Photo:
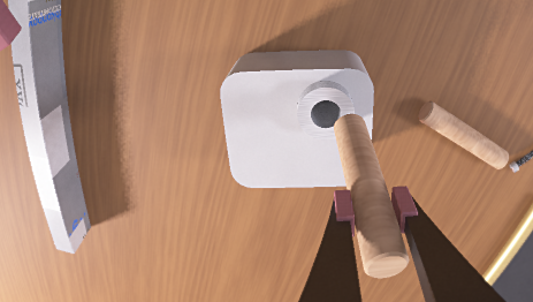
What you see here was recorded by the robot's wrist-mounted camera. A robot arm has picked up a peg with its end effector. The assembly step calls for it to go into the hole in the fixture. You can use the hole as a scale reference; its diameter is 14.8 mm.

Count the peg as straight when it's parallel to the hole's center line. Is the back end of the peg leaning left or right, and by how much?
Right, 3°
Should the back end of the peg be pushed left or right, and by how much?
Left, 3°
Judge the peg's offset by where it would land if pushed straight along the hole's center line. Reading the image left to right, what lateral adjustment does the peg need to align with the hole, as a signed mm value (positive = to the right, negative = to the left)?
-10 mm
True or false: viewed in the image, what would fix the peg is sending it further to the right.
False
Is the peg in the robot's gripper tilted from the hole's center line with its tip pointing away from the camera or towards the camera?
Towards
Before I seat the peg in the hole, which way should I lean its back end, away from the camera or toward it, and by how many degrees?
Toward the camera, by 11 degrees.
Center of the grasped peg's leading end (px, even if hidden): (349, 125)
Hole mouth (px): (325, 114)
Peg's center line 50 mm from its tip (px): (372, 210)
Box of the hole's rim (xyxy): [310, 100, 341, 128]
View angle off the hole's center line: 24 degrees
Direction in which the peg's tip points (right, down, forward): [-0.09, -0.62, 0.78]
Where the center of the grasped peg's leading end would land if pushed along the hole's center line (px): (346, 112)
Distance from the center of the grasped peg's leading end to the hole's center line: 1.0 cm
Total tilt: 12 degrees
